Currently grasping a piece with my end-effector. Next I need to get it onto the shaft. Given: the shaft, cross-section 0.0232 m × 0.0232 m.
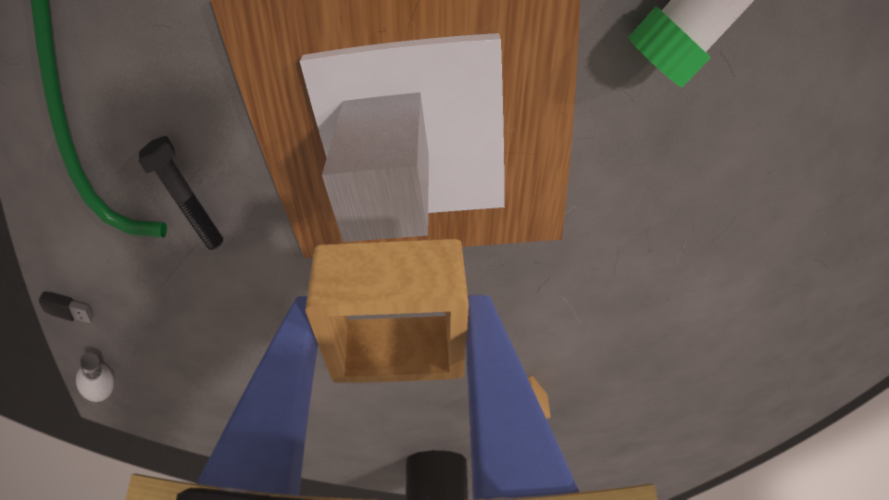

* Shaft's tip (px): (377,206)
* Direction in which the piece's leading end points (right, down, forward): [-0.06, -0.73, 0.68]
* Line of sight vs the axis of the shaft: 42°
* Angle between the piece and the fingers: 3°
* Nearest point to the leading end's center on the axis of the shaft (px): (368,278)
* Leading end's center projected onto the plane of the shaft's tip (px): (397,215)
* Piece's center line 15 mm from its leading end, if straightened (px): (388,344)
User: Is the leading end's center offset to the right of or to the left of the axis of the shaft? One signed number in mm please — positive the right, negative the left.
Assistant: 5
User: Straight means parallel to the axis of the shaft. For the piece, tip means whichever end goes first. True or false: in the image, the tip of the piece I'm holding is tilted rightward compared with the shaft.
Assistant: False
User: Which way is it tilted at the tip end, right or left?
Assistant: left
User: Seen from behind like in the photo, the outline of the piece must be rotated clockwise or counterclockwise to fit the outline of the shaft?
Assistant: counterclockwise
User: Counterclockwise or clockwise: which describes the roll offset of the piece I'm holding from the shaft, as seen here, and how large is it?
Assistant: Clockwise, 5°.
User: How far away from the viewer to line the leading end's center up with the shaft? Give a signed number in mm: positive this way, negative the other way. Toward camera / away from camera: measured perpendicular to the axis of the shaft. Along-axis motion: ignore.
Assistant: -3
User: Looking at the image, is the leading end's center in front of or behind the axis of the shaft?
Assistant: Behind
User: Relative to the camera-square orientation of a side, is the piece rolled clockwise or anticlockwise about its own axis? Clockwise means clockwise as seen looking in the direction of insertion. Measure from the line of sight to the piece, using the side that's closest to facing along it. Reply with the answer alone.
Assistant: Anticlockwise
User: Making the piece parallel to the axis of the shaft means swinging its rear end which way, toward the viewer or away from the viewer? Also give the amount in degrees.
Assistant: 0°
